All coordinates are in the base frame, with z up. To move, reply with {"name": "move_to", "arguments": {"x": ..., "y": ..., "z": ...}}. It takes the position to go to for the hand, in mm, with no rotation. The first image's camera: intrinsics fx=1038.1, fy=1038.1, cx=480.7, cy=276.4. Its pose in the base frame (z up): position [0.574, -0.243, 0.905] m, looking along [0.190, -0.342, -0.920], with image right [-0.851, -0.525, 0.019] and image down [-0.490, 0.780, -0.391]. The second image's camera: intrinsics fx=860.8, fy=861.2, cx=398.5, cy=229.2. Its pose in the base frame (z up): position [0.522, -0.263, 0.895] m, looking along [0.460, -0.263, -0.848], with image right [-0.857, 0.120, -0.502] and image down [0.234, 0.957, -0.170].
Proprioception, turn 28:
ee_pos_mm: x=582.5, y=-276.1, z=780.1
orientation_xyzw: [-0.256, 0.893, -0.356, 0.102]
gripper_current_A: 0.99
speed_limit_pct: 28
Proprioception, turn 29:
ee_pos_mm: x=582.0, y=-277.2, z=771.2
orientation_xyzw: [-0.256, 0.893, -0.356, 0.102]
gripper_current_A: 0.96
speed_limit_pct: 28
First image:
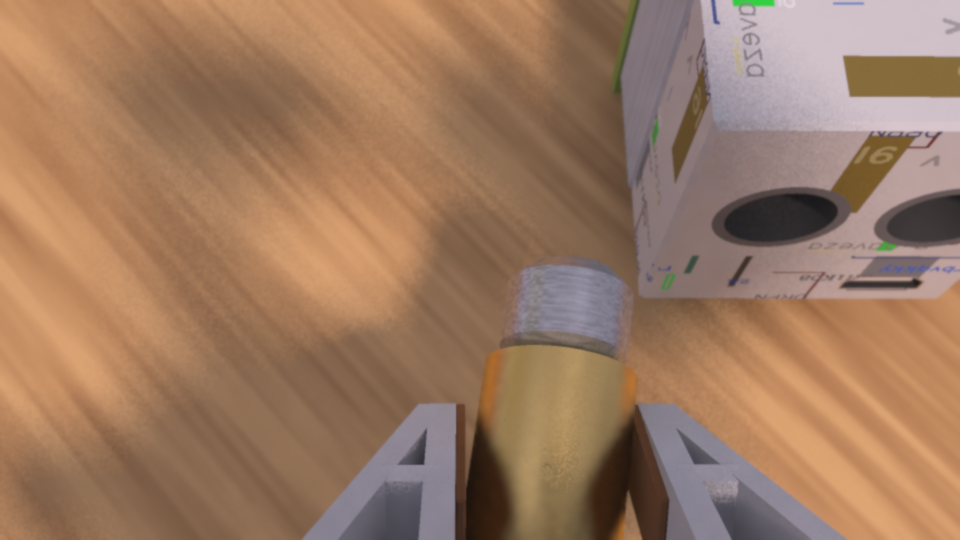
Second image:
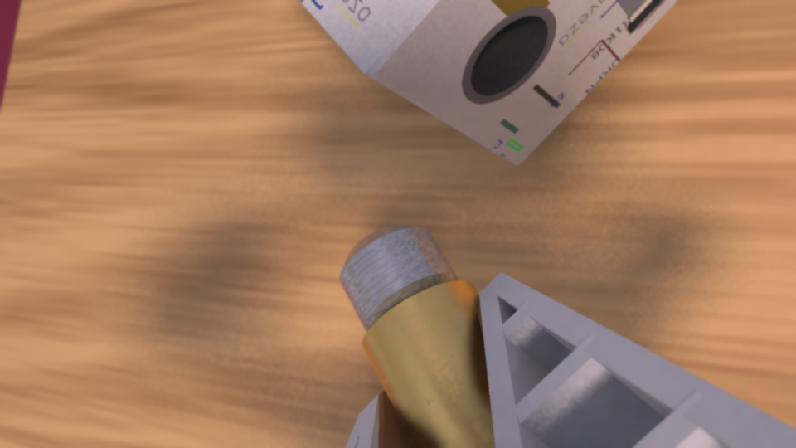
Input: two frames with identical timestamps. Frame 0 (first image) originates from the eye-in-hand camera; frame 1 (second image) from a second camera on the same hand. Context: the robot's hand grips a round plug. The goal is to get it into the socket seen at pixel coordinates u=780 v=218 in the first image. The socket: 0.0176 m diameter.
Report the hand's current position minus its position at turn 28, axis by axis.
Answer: x=-0.5, y=-1.1, z=-8.9
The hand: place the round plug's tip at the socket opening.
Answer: {"name": "move_to", "arguments": {"x": 561.0, "y": -311.3, "z": 752.2}}
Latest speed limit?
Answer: 28%
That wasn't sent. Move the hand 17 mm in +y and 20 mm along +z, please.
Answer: {"name": "move_to", "arguments": {"x": 582.0, "y": -260.2, "z": 791.2}}
